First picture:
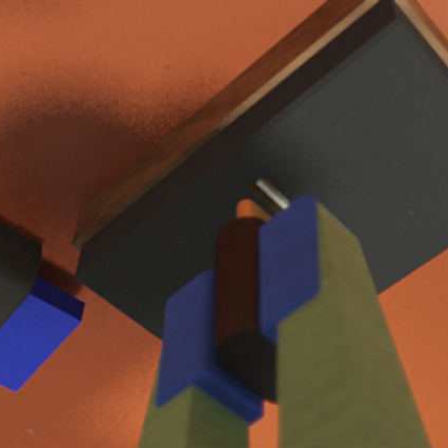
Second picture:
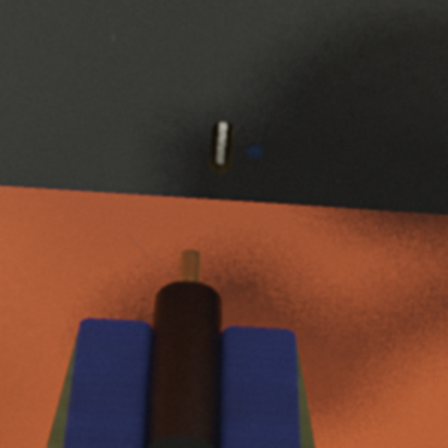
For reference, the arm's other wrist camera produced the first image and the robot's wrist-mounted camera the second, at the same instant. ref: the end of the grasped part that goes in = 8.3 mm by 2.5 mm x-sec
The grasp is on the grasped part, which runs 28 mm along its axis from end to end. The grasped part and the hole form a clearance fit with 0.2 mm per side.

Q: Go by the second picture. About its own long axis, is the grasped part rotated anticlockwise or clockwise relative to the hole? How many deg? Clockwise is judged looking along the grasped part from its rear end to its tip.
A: 1 deg anticlockwise
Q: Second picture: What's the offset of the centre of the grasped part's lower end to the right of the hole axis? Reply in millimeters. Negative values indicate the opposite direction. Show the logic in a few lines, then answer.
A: Tip at (189, 272), hole at (221, 147)
Gap along the axis ≈ 15.3 mm
Pushed straight in, it lands at (193, 184)
Its miss has a component of 26.9 px to the left
Scale that way ≈ 7.9 px/mm
Offset = 26.9 / 7.9 = 3.4 mm
Final answer: -3.4
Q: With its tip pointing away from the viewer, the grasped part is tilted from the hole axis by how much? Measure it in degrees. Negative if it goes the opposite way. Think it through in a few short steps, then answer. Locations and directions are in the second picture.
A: If it were straight, the grasped part would be seen about 47° from end-on
It's seen about 47° from end-on
Its rear end leans 47 - 47 = 0°
Final answer: 0
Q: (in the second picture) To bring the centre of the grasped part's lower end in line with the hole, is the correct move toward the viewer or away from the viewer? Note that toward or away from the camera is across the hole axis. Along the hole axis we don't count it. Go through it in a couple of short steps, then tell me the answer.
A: The second picture: tip at (189, 272), hole at (221, 147)
The first picture: tip at (262, 220), hole at (273, 198)
Let g be the gap along the axis, d the offset away from the second picture's camera, and s the offset to the right in the second picture
s ≈ -3.4 mm
In the second picture it looks 14.8 mm out along the axis: 0.66 g + 0.75 d + 0.01 s = 14.8
In the first picture it looks 2.7 mm out along the axis: 0.56 g - 0.62 d + 0.55 s = 2.7
Solving: g = 15.2 mm, d = 6.4 mm
Final answer: toward
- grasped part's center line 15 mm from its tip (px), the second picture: (185, 374)
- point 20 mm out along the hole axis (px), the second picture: (219, 265)
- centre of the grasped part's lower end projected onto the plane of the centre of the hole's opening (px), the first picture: (259, 158)
